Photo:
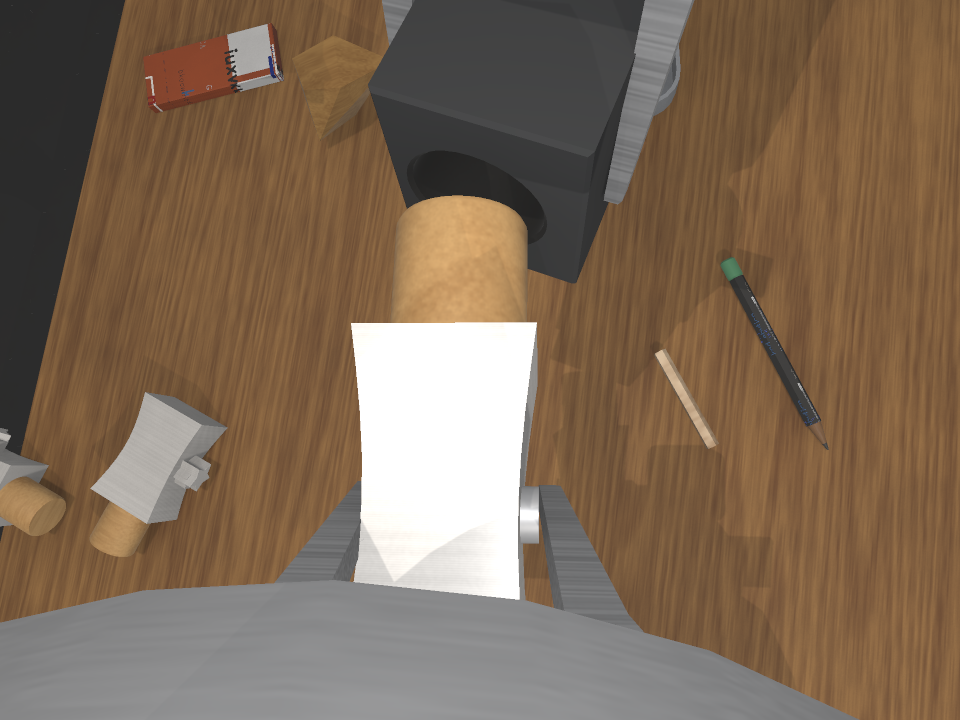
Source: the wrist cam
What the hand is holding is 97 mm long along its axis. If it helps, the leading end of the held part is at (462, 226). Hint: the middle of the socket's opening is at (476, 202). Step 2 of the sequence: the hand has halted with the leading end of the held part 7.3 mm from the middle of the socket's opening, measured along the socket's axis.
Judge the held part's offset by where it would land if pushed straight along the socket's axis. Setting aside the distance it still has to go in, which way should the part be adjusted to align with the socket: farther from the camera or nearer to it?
Farther

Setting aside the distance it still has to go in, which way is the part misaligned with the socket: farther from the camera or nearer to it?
Nearer

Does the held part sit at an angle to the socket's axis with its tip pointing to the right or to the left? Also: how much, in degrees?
left, 21°

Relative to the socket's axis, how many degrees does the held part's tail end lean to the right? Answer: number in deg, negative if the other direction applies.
21

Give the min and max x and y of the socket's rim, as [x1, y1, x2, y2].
[411, 154, 542, 243]

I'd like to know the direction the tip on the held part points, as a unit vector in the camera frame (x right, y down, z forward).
[0.02, -0.96, 0.27]

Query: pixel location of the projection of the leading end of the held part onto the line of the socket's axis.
(463, 229)

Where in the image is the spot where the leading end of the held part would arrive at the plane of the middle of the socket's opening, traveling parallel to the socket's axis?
(475, 199)

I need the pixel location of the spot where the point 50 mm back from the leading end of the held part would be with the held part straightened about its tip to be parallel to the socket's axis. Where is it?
(362, 438)
